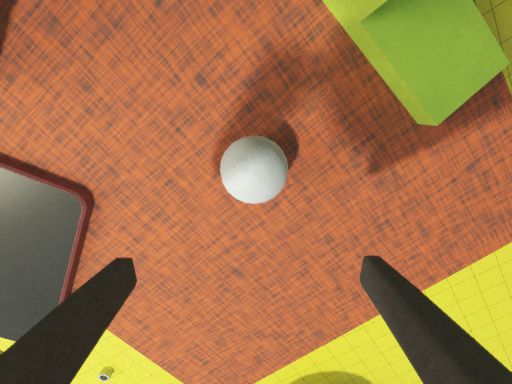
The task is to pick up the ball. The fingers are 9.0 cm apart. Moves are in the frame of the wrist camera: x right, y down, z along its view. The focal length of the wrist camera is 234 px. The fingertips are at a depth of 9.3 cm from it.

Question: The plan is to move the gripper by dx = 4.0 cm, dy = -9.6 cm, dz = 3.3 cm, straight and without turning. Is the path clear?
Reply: No.

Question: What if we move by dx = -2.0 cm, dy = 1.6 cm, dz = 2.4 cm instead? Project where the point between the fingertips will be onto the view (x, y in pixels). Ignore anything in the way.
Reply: (210, 285)

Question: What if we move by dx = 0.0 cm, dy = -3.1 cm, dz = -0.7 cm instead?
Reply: (248, 191)

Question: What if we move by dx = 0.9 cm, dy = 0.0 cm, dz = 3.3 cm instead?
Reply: (266, 248)
